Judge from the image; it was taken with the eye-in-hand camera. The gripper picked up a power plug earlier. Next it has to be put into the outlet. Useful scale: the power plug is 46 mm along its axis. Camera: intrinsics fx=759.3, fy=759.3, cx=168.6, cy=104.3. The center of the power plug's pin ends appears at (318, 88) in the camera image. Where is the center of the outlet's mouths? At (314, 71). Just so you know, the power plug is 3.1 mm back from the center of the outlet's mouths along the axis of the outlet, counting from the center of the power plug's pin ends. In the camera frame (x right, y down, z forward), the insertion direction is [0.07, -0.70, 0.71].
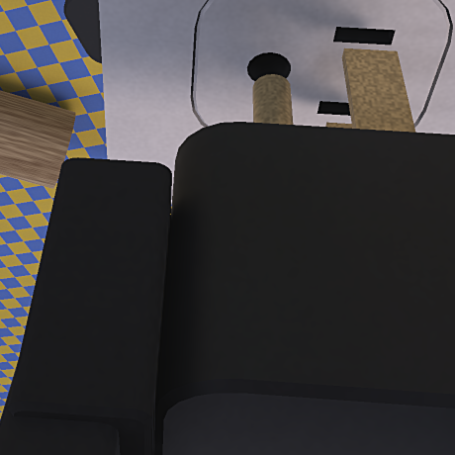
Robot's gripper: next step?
It's lined up and straight, so push it straight in.
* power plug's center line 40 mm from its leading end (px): (351, 394)
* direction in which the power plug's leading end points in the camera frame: [0.07, -0.70, 0.71]
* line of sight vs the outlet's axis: 42°
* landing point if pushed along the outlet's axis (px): (316, 71)
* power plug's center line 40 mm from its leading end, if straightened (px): (351, 394)
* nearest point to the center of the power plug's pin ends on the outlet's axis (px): (316, 88)
